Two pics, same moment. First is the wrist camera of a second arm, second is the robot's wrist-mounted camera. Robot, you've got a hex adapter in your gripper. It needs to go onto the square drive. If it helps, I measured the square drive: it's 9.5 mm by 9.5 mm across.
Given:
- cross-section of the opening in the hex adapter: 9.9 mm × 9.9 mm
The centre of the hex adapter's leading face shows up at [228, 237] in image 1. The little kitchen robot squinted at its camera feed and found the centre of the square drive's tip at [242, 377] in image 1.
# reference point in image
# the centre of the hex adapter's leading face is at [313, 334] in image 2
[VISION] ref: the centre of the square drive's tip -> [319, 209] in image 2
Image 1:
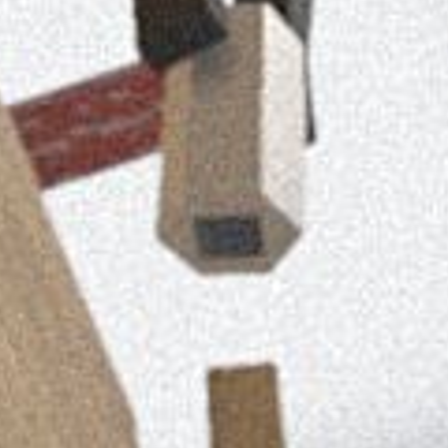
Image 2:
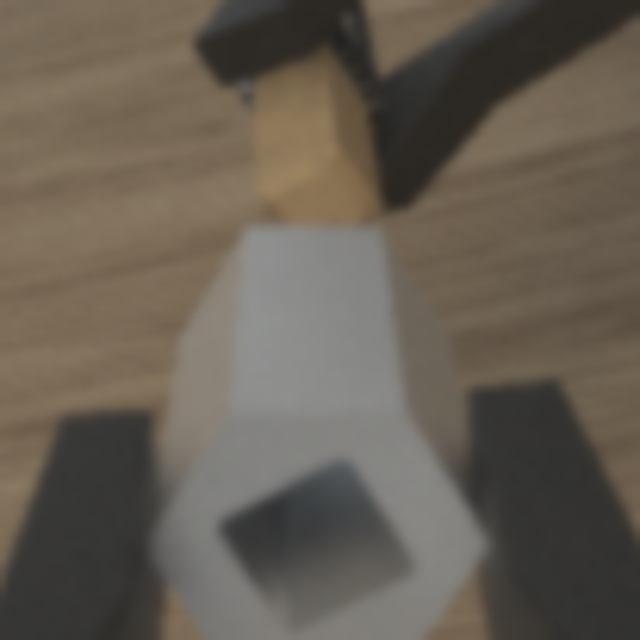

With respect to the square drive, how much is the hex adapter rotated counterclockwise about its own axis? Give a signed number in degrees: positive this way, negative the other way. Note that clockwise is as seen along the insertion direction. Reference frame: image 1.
-2.1

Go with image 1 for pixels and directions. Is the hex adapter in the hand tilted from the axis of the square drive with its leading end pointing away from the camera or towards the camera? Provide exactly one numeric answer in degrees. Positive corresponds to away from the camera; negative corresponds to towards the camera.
1.9

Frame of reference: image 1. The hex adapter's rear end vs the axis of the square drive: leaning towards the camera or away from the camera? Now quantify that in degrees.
towards, 1.9°

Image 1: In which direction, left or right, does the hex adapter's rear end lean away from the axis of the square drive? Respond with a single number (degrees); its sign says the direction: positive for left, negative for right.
-5.5

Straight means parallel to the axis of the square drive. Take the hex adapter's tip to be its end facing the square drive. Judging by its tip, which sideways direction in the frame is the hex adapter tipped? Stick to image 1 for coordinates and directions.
Left

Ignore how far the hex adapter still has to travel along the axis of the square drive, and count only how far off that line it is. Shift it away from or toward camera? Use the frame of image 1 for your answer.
Toward

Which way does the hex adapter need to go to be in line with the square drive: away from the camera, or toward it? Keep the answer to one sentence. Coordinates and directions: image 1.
It needs to go toward the camera.
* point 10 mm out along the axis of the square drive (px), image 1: [237, 315]
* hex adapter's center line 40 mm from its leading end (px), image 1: [235, 50]
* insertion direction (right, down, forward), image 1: [0.02, 0.70, -0.72]
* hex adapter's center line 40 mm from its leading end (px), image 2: [317, 545]
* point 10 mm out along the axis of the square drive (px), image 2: [323, 250]
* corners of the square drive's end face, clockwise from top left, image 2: [263, 198], [332, 156], [375, 219], [307, 260]
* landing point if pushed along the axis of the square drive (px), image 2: [305, 220]
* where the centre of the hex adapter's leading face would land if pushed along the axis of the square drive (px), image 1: [240, 384]
